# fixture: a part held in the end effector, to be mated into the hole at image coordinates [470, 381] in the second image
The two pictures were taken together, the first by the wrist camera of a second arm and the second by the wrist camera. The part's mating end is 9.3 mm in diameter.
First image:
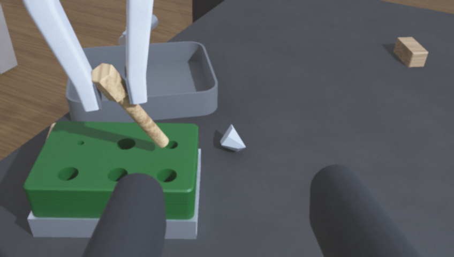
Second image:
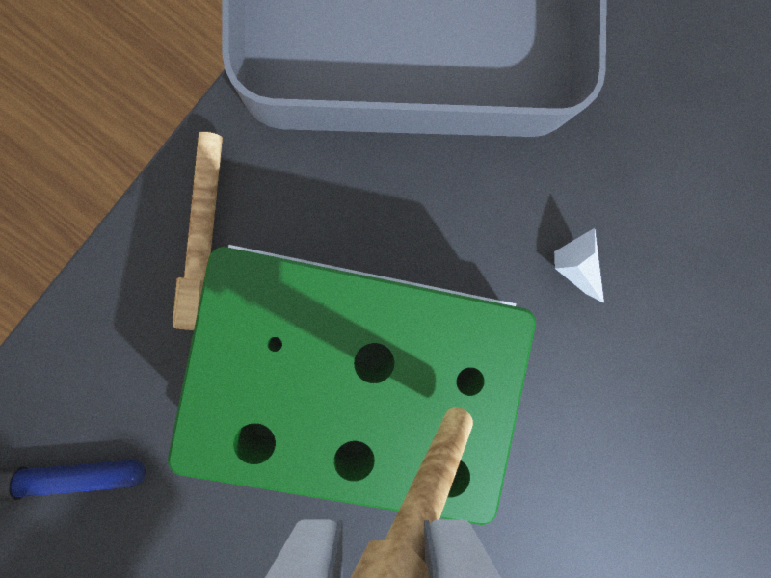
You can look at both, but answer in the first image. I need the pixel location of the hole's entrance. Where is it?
(171, 144)

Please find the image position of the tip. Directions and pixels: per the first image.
(162, 142)

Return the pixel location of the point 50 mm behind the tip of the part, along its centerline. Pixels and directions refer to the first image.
(127, 102)

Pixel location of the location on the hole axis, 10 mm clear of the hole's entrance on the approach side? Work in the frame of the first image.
(170, 134)

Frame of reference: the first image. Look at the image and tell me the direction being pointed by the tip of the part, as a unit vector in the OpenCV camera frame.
[0.34, 0.53, 0.78]

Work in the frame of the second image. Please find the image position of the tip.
(458, 420)

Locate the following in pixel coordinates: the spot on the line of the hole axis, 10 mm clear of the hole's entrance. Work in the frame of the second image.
(478, 388)

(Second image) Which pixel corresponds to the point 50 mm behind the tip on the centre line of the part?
(412, 530)

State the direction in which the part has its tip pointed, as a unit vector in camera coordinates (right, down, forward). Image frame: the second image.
[0.35, -0.24, 0.91]

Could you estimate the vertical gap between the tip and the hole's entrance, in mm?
11.4 mm

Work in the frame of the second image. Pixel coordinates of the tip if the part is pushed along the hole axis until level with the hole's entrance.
(450, 410)

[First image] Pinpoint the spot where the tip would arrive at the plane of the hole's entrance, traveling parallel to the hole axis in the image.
(163, 154)

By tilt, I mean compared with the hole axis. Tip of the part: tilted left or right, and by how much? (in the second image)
Right by 25°

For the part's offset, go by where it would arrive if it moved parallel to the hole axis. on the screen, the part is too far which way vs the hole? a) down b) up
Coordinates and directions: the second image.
a

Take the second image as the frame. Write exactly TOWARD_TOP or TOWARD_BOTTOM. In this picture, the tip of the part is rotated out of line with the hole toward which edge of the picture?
TOWARD_TOP

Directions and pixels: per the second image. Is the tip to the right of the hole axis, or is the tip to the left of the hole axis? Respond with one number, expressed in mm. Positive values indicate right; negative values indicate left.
-6.9
